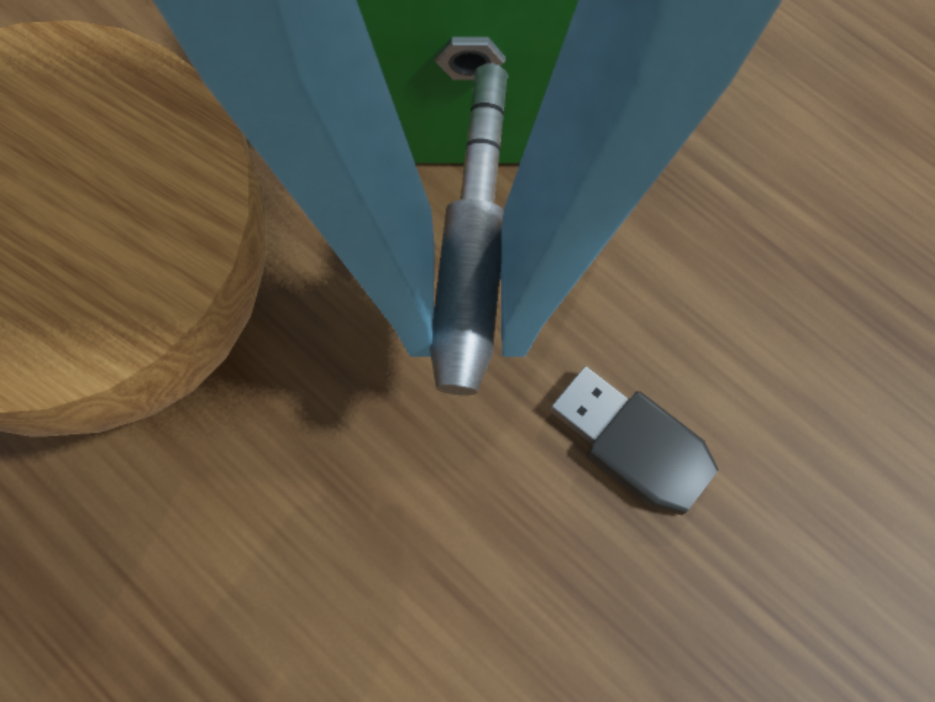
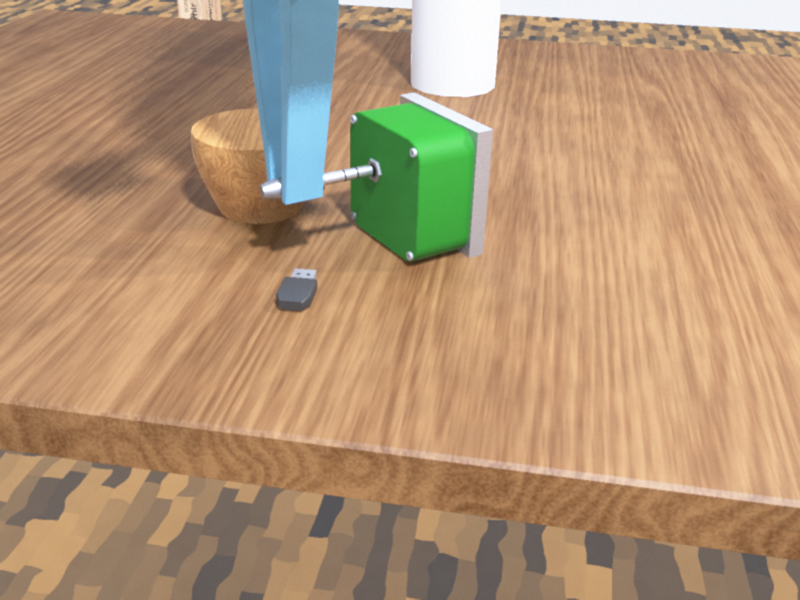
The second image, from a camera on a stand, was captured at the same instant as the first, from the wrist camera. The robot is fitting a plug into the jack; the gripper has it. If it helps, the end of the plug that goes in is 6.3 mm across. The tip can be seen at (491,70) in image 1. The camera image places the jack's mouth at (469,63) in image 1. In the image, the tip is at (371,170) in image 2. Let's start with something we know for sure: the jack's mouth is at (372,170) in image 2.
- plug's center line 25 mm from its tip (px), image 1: (478,188)
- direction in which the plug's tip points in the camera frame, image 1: [0.10, -0.95, 0.28]
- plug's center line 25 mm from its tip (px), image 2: (329,178)
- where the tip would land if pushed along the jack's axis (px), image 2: (376,168)
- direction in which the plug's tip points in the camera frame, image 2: [0.89, -0.24, 0.38]
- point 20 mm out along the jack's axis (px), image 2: (341,177)

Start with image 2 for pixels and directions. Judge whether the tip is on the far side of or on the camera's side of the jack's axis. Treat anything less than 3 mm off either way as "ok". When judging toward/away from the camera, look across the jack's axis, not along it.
camera's side

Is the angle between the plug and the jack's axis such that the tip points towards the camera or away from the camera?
towards
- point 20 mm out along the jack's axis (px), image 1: (469,153)
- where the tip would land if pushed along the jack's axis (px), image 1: (491,55)

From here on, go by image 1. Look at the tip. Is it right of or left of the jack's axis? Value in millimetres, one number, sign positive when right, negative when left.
+4.2

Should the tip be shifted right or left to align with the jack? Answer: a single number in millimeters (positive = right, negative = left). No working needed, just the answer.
-4.2

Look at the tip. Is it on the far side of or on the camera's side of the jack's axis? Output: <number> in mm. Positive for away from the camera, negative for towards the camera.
-2.5
